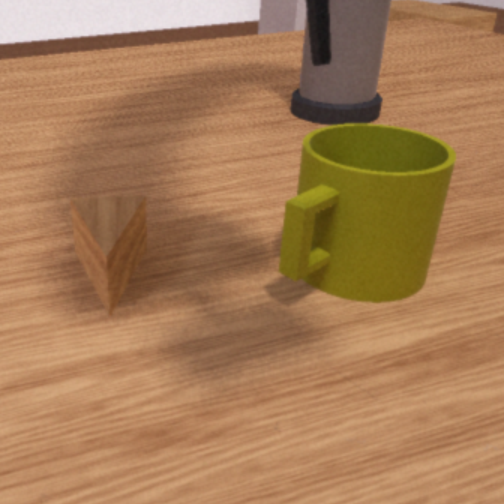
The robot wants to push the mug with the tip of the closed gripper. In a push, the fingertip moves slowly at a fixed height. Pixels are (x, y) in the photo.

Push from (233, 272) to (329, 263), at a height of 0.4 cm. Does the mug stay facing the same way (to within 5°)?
Yes.
